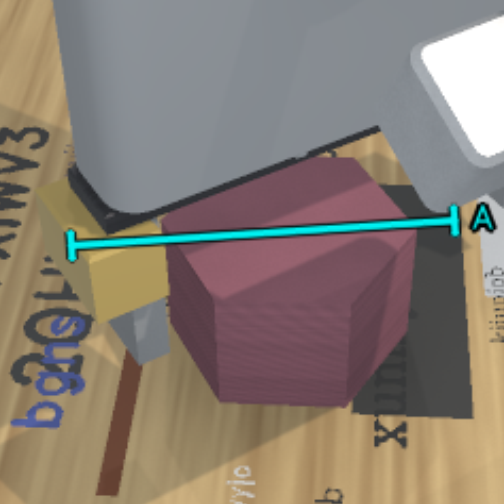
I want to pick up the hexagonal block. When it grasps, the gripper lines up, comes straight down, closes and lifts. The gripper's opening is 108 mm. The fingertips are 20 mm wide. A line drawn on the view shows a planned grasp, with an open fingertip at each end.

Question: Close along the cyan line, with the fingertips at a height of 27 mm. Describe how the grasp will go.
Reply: It's held firmly, and lifts cleanly.
